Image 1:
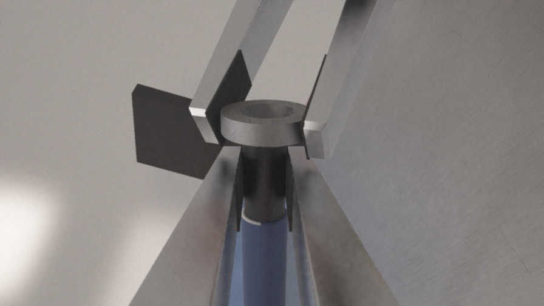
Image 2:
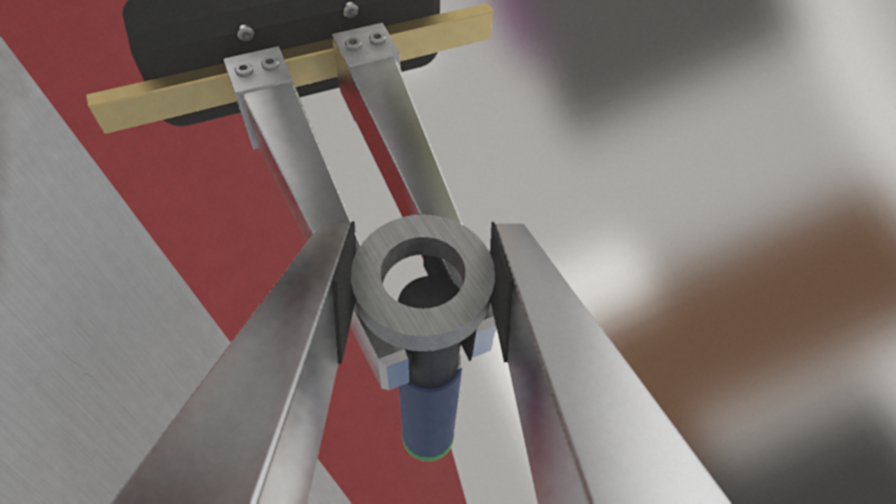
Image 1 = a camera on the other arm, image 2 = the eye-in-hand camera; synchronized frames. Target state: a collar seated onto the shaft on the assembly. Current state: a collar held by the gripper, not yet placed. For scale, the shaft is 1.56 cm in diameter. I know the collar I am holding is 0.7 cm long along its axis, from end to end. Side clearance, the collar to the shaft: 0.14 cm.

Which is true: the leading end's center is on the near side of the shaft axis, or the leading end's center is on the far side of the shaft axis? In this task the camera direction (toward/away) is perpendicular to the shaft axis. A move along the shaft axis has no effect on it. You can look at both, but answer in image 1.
near side
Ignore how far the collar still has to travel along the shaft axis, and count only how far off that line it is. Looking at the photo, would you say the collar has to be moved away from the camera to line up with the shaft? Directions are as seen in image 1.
Yes
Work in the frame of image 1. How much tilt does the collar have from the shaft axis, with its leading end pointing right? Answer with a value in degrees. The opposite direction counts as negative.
0
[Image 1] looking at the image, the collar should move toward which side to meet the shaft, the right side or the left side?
the left side
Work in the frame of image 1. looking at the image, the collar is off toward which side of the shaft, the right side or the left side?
the right side
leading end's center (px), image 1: x=267, y=131
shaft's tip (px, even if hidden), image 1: x=264, y=137
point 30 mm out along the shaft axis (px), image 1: x=264, y=49
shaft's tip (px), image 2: x=431, y=304
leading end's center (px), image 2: x=423, y=288
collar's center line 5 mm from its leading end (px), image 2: x=423, y=277
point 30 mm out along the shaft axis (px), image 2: x=433, y=225
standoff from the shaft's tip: 3 mm
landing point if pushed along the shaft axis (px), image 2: x=423, y=295
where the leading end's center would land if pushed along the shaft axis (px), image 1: x=266, y=139
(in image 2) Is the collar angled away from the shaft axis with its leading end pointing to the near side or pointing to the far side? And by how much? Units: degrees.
0 deg
